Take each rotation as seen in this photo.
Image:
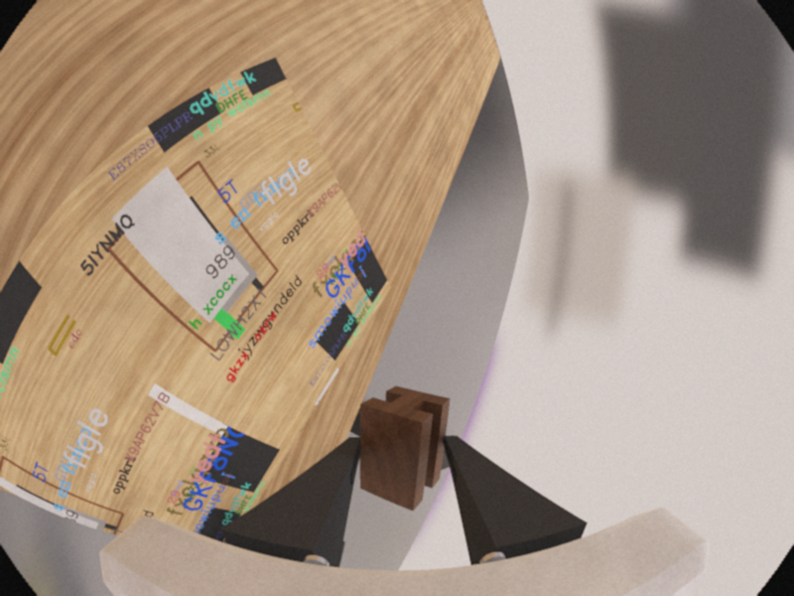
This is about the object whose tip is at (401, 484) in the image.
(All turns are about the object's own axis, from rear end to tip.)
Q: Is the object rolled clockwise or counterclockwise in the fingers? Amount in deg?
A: 30° clockwise
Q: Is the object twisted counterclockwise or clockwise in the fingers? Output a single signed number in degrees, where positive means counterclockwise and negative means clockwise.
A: -30
